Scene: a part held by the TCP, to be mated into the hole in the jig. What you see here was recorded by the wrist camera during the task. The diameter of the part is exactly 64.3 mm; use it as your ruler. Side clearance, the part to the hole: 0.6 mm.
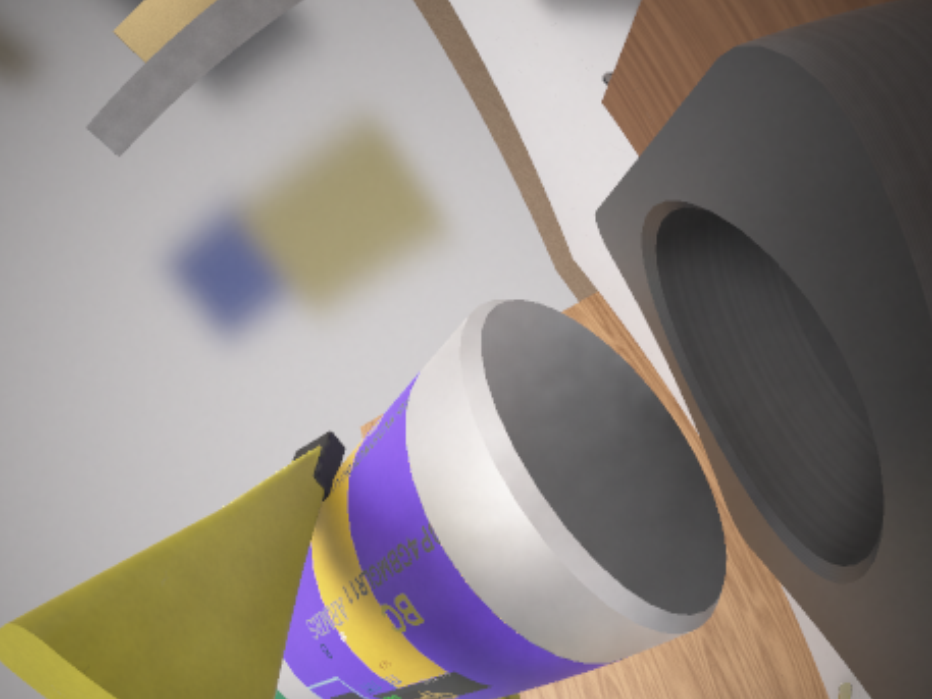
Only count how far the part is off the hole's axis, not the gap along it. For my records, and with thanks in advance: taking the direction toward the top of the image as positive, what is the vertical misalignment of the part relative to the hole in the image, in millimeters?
+4.2 mm
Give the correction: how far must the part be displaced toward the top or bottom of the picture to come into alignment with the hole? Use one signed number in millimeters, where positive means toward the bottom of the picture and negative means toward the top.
+4.2 mm
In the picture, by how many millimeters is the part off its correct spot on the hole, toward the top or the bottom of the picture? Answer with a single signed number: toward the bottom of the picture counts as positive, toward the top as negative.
-4.2 mm
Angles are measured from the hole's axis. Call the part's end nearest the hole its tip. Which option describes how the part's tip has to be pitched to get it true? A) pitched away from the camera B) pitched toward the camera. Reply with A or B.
A
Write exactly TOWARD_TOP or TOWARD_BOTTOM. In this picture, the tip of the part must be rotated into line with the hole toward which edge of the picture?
TOWARD_BOTTOM
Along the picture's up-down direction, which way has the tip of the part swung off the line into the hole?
Upward
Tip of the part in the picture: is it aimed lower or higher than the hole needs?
higher
